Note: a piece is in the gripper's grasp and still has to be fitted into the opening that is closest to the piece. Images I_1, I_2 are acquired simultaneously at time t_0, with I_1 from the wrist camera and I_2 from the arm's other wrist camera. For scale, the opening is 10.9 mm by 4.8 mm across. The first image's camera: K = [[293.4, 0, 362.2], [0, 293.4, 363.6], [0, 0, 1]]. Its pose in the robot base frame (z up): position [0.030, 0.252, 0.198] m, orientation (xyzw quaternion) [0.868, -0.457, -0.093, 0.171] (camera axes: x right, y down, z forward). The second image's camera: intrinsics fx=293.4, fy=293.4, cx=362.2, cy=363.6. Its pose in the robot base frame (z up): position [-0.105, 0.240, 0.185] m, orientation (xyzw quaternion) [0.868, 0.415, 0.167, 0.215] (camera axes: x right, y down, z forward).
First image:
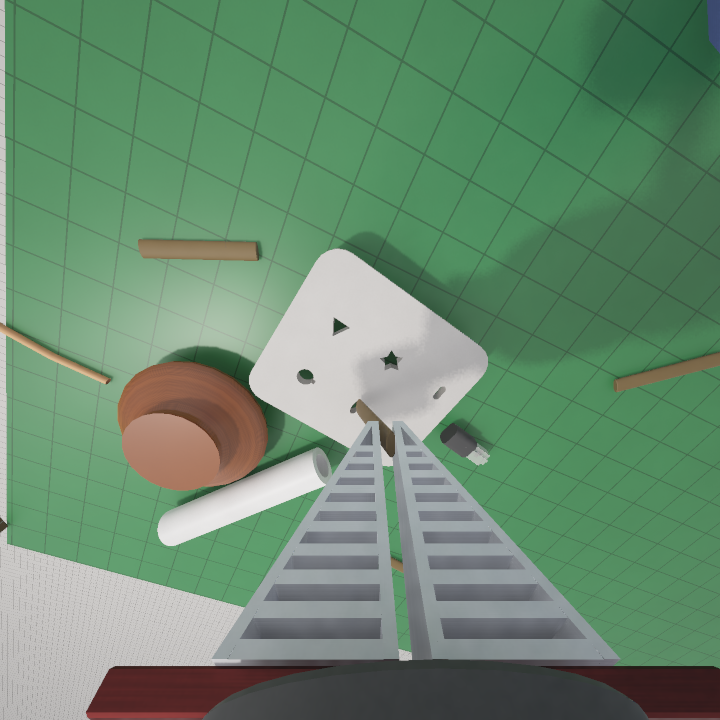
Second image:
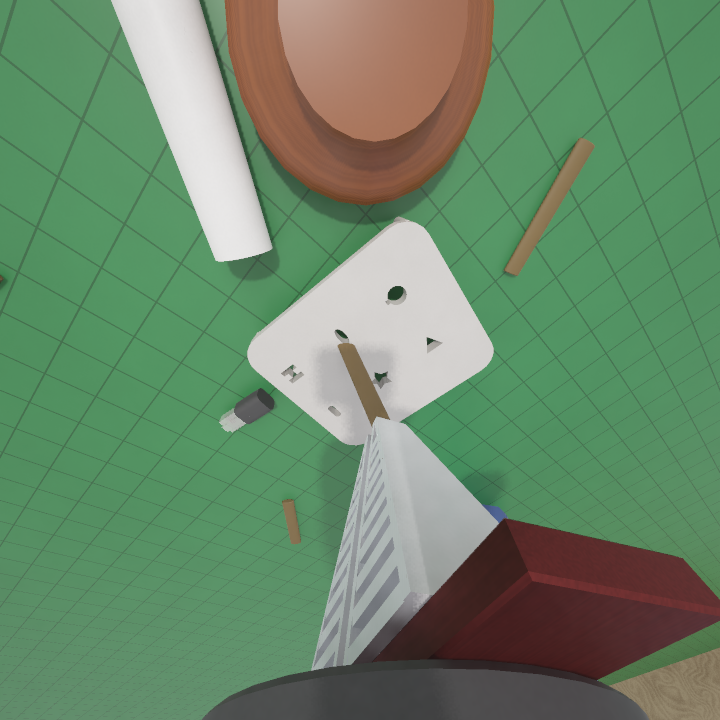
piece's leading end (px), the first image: (359, 407)
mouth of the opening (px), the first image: (355, 407)
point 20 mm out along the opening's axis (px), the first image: (354, 426)
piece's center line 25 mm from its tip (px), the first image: (368, 417)
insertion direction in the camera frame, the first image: [0.01, -0.38, 0.92]
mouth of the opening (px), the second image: (342, 336)
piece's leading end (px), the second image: (345, 345)
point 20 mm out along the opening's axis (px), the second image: (344, 355)
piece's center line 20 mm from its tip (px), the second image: (358, 373)
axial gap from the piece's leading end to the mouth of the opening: 4 mm
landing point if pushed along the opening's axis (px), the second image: (345, 341)
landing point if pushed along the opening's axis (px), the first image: (359, 403)
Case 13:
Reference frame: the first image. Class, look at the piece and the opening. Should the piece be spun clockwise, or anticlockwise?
clockwise
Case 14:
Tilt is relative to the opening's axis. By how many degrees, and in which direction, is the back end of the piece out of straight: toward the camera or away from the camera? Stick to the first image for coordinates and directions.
19.1°, toward the camera
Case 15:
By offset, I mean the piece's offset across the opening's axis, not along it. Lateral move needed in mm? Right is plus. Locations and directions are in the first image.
-2 mm
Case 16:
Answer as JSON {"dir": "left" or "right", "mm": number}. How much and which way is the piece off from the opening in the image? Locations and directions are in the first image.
{"dir": "right", "mm": 2}
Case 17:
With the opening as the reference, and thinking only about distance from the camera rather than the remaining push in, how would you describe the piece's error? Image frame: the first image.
Closer to the camera than the target
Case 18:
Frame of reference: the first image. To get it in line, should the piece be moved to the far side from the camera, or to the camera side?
To the far side from the camera, 3 mm.
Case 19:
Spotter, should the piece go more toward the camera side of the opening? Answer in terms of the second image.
Yes
